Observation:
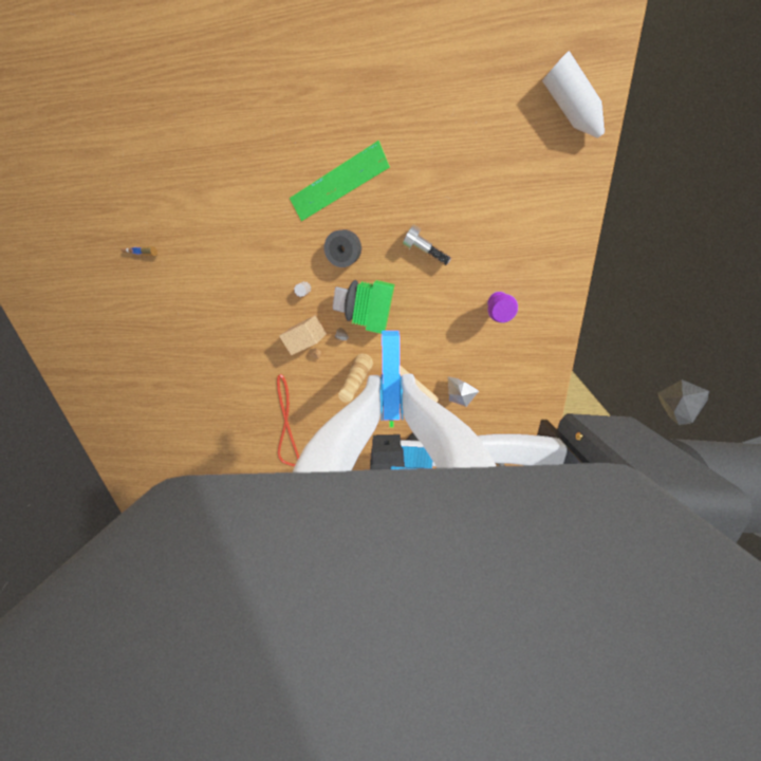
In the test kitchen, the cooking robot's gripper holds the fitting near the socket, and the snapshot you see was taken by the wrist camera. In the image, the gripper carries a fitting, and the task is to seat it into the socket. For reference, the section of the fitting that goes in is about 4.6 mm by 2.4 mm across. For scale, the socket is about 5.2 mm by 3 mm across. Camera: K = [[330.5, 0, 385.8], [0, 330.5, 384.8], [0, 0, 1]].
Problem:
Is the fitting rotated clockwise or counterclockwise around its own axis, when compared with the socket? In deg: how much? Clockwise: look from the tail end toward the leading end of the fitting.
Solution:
Hard to tell from this view: somewhere between 42.0° clockwise and 18.0° counterclockwise. A closer look or another angle would help.
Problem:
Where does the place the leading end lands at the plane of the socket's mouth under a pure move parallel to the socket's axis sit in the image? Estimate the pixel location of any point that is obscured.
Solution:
x=391, y=442
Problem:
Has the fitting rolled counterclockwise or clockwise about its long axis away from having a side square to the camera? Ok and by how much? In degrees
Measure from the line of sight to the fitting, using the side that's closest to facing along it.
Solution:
Hard to tell from this view: probably between 16.0° clockwise and 43.0° counterclockwise. I'd look again from closer, or from another side.
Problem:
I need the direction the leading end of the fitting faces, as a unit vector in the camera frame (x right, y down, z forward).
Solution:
[0.01, 0.92, 0.40]
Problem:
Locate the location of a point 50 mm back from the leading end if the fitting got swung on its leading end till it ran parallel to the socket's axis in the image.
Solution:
x=388, y=339
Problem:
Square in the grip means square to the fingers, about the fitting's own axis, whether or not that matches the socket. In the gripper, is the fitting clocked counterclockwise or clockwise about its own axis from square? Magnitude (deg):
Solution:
Can't tell exactly from this view: probably between 40.0° clockwise and 19.0° counterclockwise. I'd look again from closer, or from another side.
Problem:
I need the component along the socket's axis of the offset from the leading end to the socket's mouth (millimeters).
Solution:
11.1 mm
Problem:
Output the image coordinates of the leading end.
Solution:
x=391, y=425
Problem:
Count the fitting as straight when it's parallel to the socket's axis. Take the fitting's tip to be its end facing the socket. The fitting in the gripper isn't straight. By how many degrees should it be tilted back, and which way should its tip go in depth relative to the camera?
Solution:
2.2°, tip toward the camera
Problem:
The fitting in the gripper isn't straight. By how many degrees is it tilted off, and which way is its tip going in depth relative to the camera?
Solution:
2.2°, tip away from the camera
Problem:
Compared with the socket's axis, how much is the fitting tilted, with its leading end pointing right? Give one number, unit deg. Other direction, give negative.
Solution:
-1.3
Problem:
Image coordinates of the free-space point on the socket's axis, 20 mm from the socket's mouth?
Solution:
x=385, y=411
